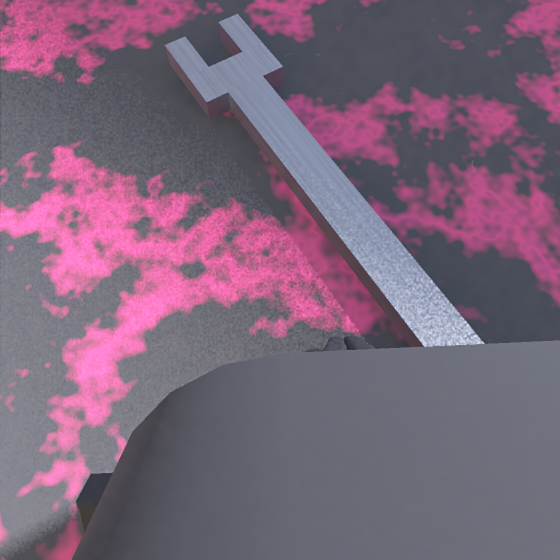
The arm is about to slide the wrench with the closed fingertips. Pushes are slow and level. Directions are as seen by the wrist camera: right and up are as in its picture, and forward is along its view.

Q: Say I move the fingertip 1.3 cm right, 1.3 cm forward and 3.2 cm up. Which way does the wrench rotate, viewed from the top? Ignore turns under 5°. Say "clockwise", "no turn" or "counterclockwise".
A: counterclockwise

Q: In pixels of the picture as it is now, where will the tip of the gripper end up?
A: (380, 229)

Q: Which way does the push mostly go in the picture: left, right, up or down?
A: up
